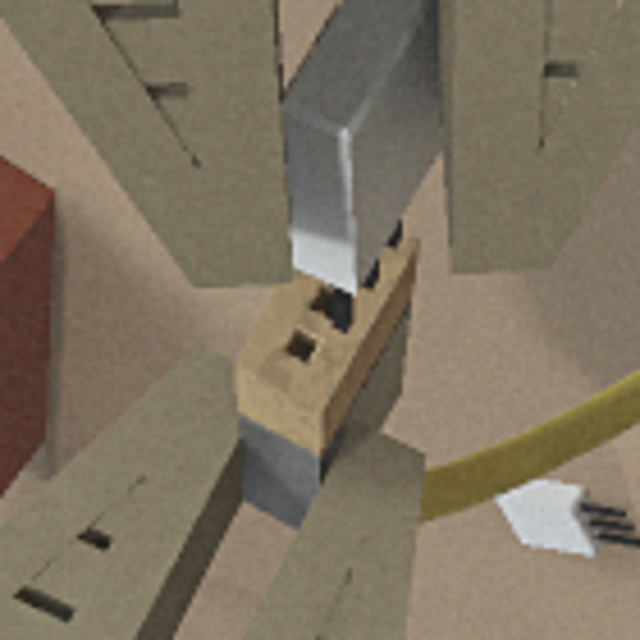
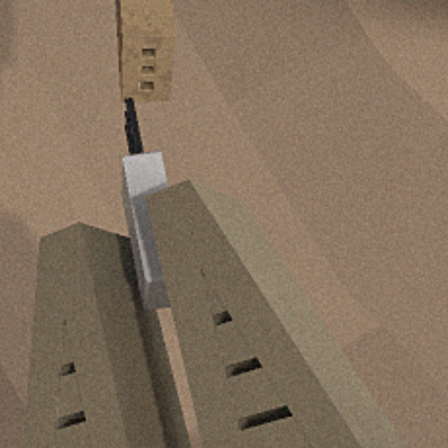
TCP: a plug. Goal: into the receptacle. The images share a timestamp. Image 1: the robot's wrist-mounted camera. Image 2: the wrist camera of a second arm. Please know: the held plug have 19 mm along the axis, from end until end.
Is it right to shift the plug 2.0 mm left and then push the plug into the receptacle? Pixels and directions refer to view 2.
No. That move goes the wrong way. Swing the plug's rear end 6.6 deg left and 8.1 deg towards the camera, pivoting on its tip. Shift the plug 2.0 mm right. Then guide it straight in.

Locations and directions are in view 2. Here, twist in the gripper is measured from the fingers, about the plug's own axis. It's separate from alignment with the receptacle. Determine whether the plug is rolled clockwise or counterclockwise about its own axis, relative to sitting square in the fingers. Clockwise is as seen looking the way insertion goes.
Clockwise
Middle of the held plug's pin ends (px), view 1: (368, 282)
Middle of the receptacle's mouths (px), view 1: (327, 301)
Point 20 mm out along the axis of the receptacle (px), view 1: (334, 127)
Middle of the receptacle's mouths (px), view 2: (147, 70)
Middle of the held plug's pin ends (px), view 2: (128, 112)
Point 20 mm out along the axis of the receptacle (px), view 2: (159, 251)
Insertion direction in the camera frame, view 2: [-0.05, -0.90, 0.42]
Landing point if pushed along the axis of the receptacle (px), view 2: (126, 72)
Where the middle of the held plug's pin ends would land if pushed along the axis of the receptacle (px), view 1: (365, 318)

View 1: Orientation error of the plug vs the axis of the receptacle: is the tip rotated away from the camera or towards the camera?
Towards

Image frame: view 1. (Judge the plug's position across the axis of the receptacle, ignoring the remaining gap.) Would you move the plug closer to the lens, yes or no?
No

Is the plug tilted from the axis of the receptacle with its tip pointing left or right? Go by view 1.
Right

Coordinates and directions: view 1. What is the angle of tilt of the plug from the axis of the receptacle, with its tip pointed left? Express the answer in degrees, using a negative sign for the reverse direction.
-3.1
